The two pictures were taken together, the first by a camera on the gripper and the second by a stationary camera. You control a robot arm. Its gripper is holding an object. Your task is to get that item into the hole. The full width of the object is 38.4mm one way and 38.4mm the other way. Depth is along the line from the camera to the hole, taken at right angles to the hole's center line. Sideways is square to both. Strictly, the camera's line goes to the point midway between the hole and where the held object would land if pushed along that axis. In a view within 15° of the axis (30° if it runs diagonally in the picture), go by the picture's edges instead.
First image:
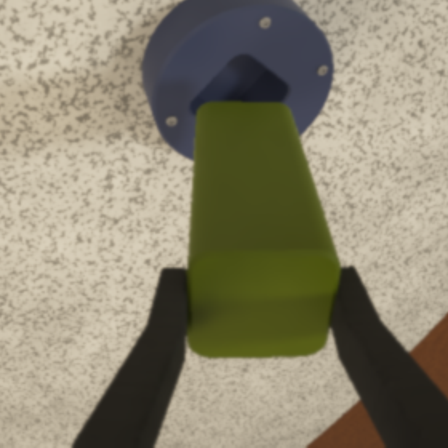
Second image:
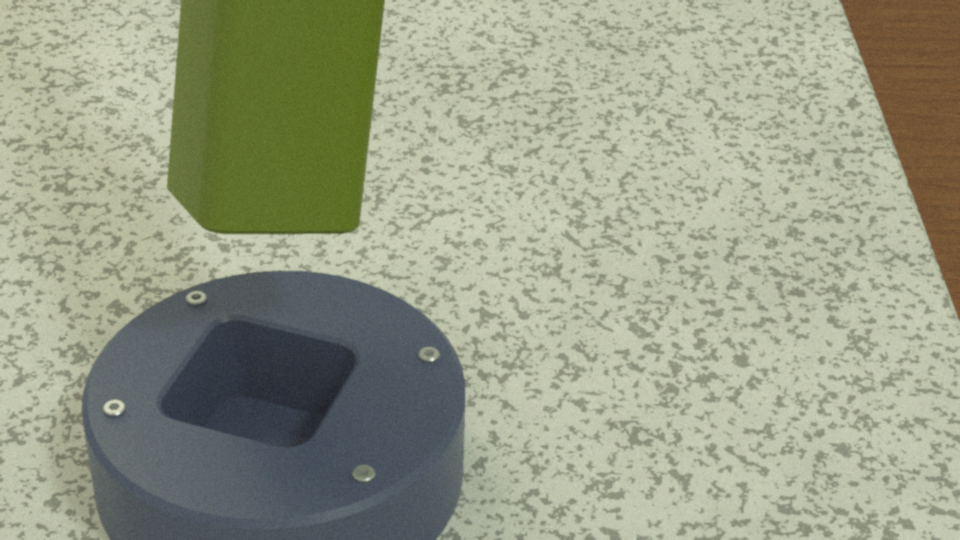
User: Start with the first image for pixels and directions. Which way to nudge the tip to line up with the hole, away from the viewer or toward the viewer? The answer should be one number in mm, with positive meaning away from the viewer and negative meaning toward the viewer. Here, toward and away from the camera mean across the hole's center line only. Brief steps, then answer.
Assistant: The first image: tip at (243, 144), hole at (241, 100)
The second image: tip at (261, 210), hole at (260, 378)
Let g be the gap along the axis, d the offset away from the first image's camera, and s the offset to the right in the first image
s ≈ -8.6 mm
In the first image it looks 16.3 mm out along the axis: 0.64 g + 0.77 d + 0.02 s = 16.3
In the second image it looks 39.0 mm out along the axis: 0.75 g - 0.44 d - 0.5 s = 39.0
Solving: g = 39.5 mm, d = -11.5 mm
So: 11.5

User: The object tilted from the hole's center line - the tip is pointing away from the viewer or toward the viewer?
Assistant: away

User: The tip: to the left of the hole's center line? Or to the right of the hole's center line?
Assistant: left
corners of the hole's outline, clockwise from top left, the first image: (241, 50), (294, 90), (240, 144), (185, 110)
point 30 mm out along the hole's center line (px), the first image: (262, 138)
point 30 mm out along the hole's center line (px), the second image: (253, 280)
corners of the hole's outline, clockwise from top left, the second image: (221, 312), (363, 347), (302, 450), (150, 410)
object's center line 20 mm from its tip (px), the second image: (269, 127)
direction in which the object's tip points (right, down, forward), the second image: [-0.13, 0.94, 0.30]
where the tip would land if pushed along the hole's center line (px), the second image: (269, 339)
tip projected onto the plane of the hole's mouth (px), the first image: (215, 91)
